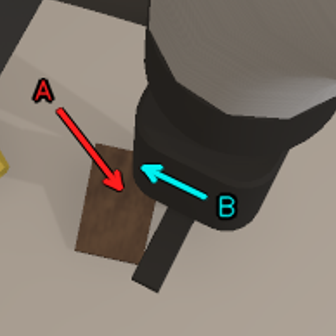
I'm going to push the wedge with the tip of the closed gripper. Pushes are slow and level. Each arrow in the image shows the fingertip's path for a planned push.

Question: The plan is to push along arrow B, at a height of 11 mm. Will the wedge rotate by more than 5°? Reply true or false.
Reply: true
